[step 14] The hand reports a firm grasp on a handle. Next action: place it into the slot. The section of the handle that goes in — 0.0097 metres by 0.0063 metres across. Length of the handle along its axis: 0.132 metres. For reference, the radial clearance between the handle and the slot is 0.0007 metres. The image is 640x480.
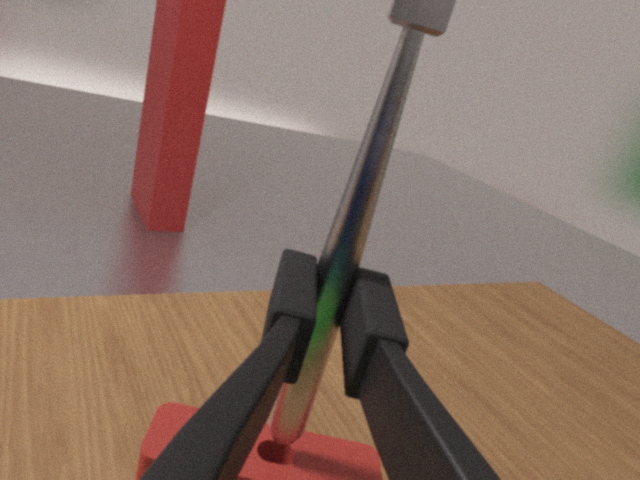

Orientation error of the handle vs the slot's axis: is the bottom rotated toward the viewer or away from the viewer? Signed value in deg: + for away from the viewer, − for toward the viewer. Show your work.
If it were straight, the handle would be seen about 46° from end-on
It's seen about 46° from end-on
Its back end leans 46 - 46 = 0°
Answer: 0

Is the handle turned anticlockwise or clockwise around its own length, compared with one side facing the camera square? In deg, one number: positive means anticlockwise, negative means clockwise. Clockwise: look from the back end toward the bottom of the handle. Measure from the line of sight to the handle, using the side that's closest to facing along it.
9

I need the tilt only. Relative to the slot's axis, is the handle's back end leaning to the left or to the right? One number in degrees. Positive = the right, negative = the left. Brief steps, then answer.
Bottom at (282, 438)
50 mm back along its center line: (333, 280)
If it were straight, that would be at (334, 280)
The difference has a component of 0.5 px to the left
At about 4.26 px/mm, that's 0.5 / 4.26 = 0.1 mm
Its back end leans asin(0.1 / 50) = 0° that way
Answer: 0
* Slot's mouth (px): (276, 452)
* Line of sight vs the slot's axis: 44 degrees
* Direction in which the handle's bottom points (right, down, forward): [-0.27, 0.89, 0.36]
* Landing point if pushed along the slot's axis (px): (278, 453)
